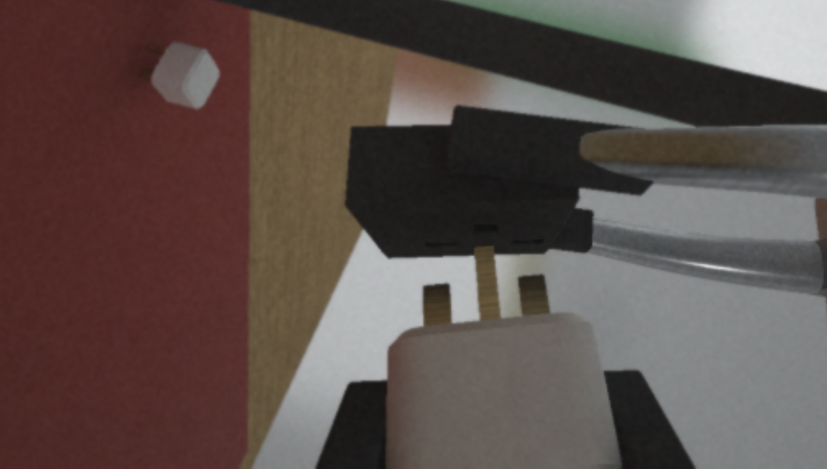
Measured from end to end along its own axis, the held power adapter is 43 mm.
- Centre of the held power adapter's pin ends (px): [483, 266]
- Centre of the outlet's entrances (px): [484, 236]
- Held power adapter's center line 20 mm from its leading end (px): [492, 363]
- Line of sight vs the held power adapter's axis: 68 degrees
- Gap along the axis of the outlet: 0.80 cm
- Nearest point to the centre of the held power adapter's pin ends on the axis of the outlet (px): [485, 271]
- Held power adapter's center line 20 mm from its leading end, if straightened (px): [486, 366]
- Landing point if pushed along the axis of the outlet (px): [482, 229]

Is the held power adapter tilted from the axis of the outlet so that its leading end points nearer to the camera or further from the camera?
Further

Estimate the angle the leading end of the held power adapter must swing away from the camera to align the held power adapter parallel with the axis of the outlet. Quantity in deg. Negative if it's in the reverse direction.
-13

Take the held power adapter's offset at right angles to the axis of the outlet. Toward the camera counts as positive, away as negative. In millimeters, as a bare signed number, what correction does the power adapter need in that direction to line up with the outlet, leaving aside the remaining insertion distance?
-7.6

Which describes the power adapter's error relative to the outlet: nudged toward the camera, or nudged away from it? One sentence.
It's nudged toward the camera.

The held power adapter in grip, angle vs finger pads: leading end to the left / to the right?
Left

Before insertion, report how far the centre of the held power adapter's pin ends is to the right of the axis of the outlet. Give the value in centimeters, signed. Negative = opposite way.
-0.04
